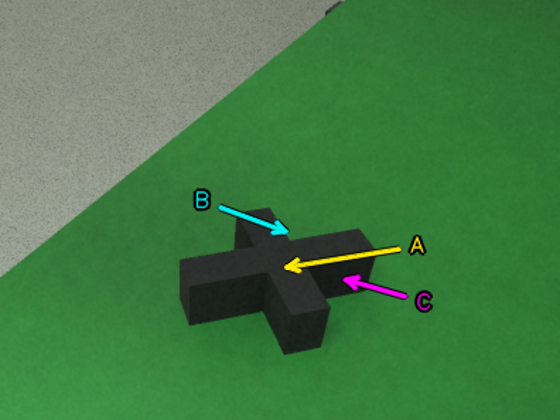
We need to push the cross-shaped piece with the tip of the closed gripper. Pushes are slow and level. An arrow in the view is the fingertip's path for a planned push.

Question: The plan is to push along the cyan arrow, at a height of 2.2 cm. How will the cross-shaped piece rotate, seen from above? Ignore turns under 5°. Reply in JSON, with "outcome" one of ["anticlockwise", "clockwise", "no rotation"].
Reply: {"outcome": "clockwise"}
